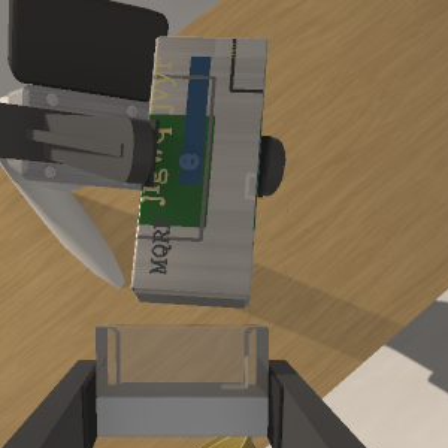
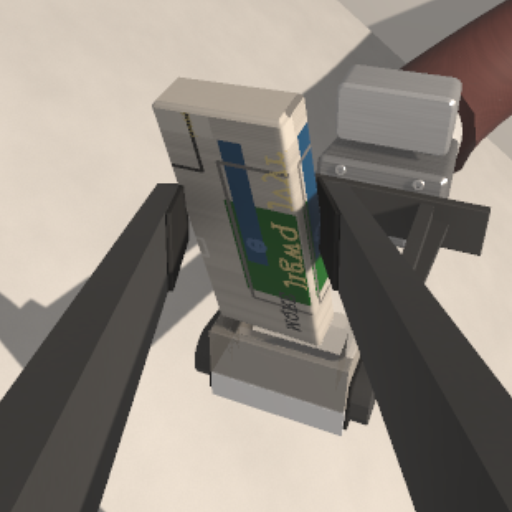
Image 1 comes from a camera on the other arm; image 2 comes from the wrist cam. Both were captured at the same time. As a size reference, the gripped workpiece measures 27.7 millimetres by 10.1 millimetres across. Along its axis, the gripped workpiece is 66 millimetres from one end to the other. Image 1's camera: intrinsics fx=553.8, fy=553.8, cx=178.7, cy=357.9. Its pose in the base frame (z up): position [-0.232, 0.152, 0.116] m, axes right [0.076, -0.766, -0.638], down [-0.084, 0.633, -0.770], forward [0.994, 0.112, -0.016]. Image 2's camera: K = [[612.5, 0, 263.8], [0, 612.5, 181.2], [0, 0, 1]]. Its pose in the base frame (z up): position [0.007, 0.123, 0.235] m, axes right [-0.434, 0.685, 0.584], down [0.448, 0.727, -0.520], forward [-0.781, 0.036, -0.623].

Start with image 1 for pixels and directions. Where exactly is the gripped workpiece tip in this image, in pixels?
x=190, y=301

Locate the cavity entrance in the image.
x=182, y=325

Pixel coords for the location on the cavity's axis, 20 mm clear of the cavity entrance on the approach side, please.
x=182, y=237

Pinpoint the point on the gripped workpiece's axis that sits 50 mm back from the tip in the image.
x=207, y=107

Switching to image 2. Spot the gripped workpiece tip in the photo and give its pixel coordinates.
x=276, y=316

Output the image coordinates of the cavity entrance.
x=289, y=324

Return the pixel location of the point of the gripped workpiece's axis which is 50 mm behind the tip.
x=241, y=165

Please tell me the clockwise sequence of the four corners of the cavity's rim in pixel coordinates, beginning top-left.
x=245, y=296, x=350, y=324, x=337, y=356, x=227, y=324

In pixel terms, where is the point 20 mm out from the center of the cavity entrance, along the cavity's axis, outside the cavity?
x=291, y=263

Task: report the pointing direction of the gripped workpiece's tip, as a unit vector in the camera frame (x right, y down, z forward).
[0.16, 0.74, 0.65]

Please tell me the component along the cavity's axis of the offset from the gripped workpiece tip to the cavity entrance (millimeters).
5.6 mm

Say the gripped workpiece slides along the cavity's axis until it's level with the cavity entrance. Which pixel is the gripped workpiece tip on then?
x=276, y=332

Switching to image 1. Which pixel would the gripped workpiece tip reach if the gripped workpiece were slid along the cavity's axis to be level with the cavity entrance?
x=190, y=324

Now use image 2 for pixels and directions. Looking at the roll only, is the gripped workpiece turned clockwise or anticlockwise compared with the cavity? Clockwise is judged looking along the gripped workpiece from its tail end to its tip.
clockwise

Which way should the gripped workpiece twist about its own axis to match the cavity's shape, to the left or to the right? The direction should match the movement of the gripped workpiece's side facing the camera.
right

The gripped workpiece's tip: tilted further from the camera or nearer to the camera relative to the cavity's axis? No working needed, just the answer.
further

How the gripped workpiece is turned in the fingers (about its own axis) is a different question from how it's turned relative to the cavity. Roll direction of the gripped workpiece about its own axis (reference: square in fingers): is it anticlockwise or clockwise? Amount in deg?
clockwise, 27.3°

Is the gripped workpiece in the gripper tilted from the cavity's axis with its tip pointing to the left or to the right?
right

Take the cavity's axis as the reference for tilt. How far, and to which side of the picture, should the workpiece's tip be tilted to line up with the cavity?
9.0° to the left

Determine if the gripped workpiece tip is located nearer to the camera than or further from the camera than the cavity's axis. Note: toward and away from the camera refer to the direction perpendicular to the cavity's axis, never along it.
nearer

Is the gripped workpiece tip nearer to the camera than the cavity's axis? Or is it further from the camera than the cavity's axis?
nearer

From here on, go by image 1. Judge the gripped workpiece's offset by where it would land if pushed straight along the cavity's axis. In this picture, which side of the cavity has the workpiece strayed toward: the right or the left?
It has strayed toward the right.

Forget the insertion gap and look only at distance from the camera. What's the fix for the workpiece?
Move it toward the camera.

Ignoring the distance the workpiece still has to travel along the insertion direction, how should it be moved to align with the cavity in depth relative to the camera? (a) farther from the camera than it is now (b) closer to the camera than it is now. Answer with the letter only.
b
